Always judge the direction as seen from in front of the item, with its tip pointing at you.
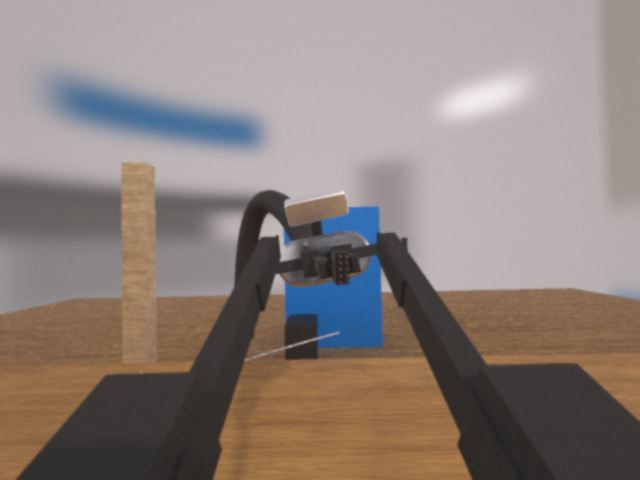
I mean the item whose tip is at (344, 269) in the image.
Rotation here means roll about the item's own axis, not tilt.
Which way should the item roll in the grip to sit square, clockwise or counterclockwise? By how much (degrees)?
counterclockwise, 9°

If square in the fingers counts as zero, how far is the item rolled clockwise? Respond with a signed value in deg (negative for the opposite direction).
9
